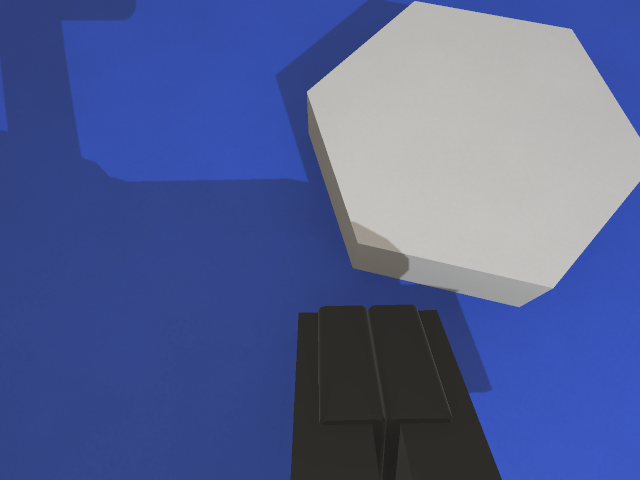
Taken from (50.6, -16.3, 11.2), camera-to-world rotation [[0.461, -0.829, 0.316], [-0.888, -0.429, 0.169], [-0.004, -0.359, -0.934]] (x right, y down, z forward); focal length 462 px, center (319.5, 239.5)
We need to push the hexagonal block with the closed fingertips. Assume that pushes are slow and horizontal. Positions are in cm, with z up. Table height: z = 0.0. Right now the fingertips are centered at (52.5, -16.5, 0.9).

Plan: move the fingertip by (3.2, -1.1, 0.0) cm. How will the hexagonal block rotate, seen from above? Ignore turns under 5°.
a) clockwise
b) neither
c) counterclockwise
c

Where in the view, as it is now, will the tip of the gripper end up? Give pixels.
(467, 242)
